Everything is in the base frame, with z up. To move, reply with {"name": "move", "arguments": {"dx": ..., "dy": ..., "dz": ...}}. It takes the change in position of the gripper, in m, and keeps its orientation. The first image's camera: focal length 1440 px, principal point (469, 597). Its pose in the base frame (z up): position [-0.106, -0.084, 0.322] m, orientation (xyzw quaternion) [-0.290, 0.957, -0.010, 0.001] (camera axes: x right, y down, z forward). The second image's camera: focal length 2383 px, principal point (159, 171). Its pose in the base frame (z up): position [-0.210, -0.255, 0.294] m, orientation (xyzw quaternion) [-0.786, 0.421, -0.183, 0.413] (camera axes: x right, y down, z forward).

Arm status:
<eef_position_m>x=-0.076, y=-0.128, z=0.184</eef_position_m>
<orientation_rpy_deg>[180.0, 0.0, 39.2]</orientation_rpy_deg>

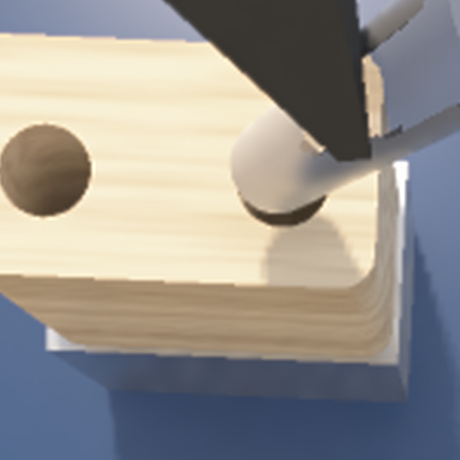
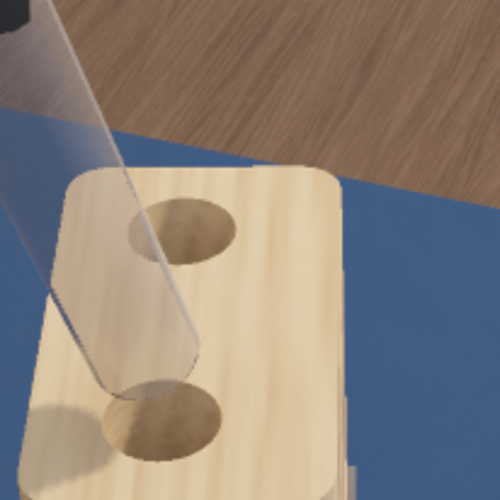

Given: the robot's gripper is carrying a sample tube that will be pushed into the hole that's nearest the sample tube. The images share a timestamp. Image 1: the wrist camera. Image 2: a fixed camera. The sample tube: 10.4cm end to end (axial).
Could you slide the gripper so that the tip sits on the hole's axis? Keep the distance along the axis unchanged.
{"name": "move", "arguments": {"dx": 0.001, "dy": -0.001, "dz": 0.000}}
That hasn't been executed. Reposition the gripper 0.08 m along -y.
{"name": "move", "arguments": {"dx": 0.000, "dy": -0.080, "dz": 0.000}}
